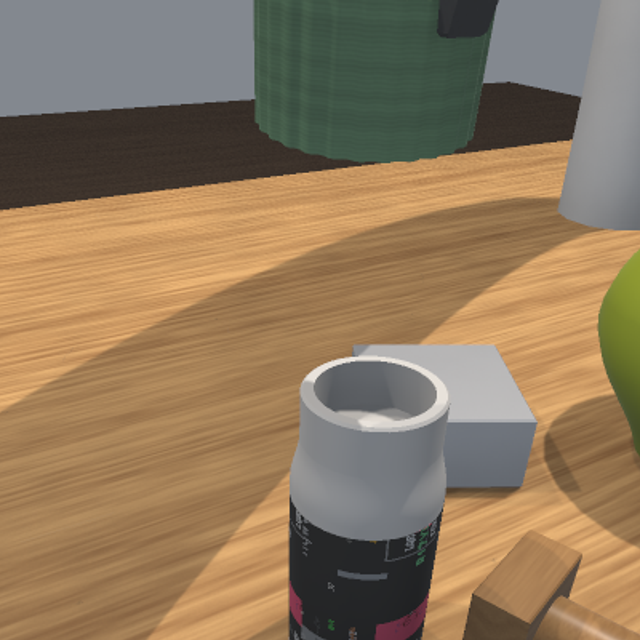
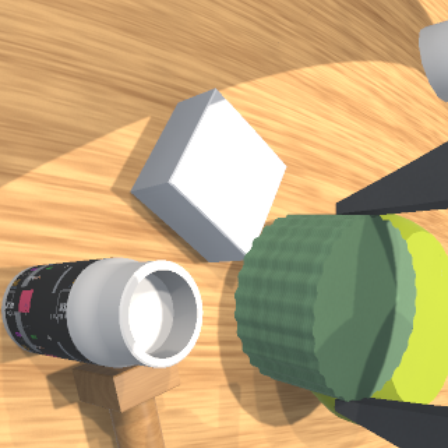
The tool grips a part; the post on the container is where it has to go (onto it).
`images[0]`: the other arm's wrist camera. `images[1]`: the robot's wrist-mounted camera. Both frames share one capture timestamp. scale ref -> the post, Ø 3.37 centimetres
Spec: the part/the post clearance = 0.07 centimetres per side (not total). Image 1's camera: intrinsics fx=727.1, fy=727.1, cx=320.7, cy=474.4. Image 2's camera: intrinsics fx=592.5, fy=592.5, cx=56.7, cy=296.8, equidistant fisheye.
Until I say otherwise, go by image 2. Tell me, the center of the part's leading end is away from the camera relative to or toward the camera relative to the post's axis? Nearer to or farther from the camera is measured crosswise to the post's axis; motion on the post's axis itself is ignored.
Toward
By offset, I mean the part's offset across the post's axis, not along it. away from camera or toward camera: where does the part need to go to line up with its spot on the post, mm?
away from camera, 3.7 mm
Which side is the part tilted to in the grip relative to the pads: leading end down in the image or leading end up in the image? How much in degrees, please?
6.3° up
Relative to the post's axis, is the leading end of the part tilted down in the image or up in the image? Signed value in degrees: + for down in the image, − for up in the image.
-6.4
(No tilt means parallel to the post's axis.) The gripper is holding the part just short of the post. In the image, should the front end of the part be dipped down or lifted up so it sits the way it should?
down
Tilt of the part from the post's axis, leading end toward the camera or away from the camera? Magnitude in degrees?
3.2° away
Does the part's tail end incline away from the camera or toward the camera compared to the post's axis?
Toward
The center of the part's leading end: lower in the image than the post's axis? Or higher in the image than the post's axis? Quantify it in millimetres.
5.0 mm higher
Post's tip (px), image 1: (375, 389)
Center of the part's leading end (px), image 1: (364, 122)
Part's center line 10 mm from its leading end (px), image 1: (369, 60)
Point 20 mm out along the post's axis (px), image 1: (382, 304)
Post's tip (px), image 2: (164, 314)
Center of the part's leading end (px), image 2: (294, 297)
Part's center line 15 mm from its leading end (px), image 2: (343, 305)
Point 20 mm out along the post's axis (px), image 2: (208, 315)
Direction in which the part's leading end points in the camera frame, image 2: [-0.43, -0.11, 0.90]
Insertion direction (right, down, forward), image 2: [-0.48, 0.00, 0.88]
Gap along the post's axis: 54.0 mm
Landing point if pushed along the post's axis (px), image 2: (155, 297)
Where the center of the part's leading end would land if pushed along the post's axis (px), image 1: (348, 383)
